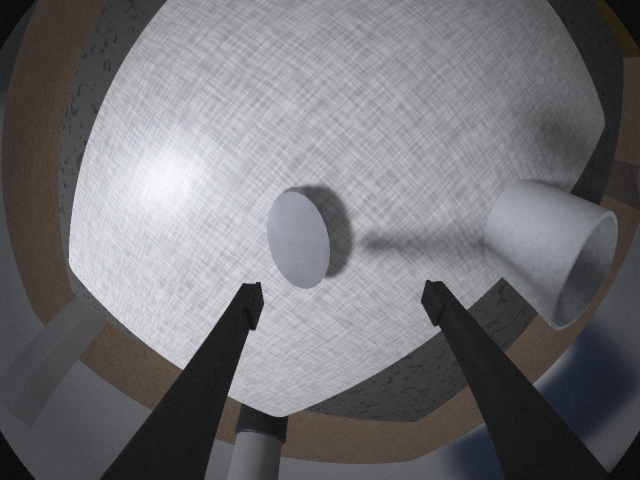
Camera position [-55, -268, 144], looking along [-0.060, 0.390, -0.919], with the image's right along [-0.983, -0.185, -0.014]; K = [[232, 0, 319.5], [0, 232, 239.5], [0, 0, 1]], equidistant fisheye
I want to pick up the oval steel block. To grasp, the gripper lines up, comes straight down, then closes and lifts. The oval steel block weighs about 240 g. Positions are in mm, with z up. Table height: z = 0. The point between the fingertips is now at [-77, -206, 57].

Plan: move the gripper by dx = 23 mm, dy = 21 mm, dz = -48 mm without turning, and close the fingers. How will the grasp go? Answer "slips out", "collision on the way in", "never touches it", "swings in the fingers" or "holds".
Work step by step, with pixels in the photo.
Open fingertips: [244, 269] and [356, 270]
Their height above the table: 9 mm
Way in: clear.
The fingers overlap it by 7 mm from their tips.
Width at the pads: 32 mm
Once gripped, the pads press on it about 20° from head-on.
Weight: about 240 g
Center of mass: [299, 239], 22 mm horizontally from the middle of where it's gripped
The pads can hold that.
Answer: holds
